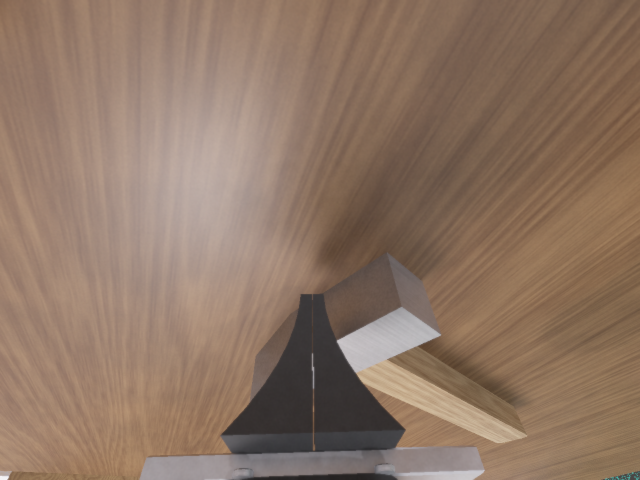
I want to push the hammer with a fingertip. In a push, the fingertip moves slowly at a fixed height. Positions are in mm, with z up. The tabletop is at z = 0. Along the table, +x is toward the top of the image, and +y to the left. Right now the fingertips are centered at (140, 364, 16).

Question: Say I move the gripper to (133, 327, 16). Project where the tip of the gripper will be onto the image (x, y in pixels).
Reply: (401, 311)

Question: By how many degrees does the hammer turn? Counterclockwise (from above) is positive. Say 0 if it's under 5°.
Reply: -24

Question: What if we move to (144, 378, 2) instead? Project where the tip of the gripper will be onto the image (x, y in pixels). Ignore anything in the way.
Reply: (278, 272)
